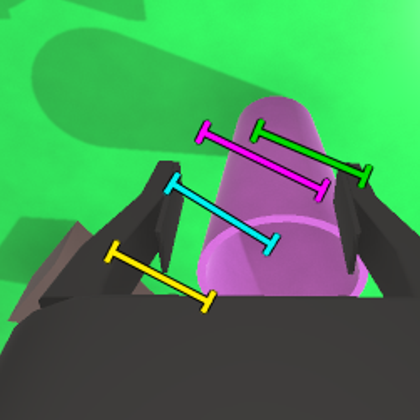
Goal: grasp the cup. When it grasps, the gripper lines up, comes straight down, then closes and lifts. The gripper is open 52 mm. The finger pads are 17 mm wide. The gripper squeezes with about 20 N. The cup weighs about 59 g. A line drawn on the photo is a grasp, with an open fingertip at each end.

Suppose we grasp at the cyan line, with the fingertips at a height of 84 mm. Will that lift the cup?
Yes
